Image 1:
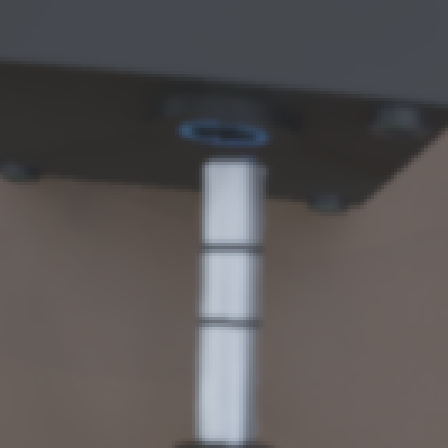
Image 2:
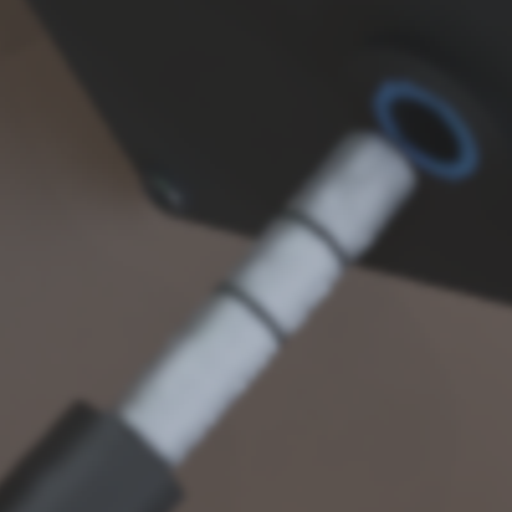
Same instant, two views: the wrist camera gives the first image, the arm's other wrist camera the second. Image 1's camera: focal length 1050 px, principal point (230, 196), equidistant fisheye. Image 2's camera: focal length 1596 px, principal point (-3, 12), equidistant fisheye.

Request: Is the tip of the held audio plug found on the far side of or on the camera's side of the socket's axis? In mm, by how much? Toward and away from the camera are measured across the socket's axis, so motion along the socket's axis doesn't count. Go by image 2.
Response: far side, 3.6 mm
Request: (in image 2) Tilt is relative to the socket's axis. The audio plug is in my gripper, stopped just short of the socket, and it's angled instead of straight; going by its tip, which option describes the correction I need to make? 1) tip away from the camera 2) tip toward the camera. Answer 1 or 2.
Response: 1
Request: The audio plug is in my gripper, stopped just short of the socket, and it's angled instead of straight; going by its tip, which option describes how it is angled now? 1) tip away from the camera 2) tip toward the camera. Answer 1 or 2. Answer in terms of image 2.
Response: 2
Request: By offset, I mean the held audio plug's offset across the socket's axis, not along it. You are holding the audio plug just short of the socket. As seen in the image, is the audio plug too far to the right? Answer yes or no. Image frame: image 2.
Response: No
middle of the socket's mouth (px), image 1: (224, 134)
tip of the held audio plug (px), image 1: (235, 158)
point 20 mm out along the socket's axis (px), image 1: (204, 331)
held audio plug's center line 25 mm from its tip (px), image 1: (227, 399)
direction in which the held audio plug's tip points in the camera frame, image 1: [0.03, -0.99, 0.11]
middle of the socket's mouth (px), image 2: (425, 130)
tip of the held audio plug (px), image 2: (387, 153)
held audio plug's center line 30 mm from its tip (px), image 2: (129, 449)
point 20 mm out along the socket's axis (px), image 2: (258, 318)
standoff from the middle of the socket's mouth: 1.7 mm
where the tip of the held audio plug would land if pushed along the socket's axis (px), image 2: (400, 139)
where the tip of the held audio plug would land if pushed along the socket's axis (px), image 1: (236, 142)
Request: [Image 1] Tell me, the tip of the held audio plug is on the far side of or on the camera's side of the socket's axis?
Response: far side
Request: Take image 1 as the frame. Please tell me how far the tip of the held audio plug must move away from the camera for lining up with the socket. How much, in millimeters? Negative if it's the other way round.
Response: -3.5
